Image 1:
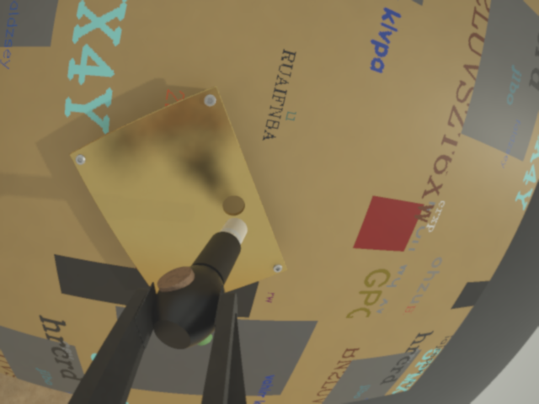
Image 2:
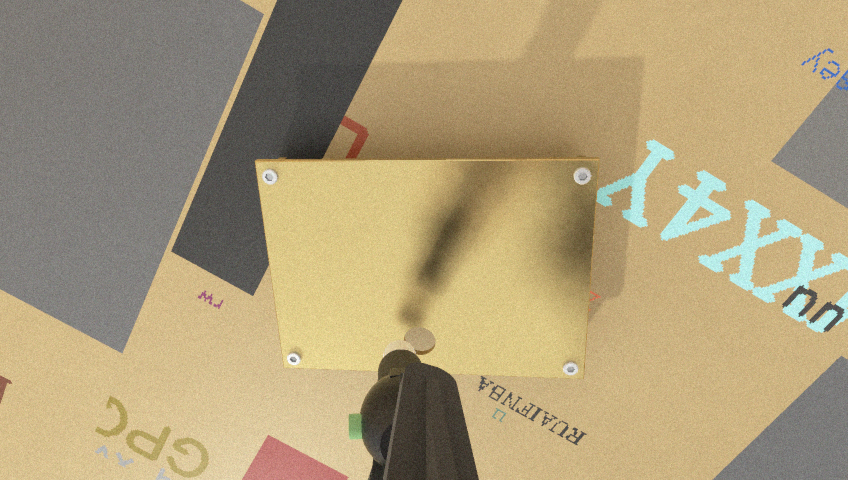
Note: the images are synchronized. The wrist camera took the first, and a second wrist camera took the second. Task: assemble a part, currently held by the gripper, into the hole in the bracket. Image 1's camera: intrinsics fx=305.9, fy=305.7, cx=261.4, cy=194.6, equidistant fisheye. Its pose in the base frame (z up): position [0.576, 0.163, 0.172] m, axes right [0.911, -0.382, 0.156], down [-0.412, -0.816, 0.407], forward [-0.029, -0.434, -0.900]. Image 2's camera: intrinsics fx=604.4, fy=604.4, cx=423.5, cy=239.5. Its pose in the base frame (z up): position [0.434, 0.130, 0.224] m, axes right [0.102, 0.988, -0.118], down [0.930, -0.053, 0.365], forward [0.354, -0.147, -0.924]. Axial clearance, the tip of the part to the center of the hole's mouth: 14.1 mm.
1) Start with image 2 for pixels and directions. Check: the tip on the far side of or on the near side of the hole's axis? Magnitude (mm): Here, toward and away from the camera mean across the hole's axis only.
0 mm

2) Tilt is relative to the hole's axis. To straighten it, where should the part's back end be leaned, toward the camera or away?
It should be leaned away from the camera.

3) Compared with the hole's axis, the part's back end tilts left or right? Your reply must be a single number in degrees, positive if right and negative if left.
+6

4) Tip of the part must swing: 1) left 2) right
2

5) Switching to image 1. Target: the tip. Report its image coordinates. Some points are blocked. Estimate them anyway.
(236, 228)

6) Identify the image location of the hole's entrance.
(233, 205)

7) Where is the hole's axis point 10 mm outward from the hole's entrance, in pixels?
(235, 214)

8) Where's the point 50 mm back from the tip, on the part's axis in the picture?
(203, 283)

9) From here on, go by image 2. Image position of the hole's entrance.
(419, 341)

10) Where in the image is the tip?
(399, 355)

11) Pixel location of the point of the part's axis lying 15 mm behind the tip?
(400, 367)

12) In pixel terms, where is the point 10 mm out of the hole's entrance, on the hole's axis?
(416, 354)

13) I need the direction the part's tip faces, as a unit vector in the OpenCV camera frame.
[-0.06, -0.08, 1.00]

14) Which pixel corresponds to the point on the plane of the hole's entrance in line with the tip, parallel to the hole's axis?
(405, 336)

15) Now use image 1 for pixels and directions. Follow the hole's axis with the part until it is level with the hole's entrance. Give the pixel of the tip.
(234, 215)
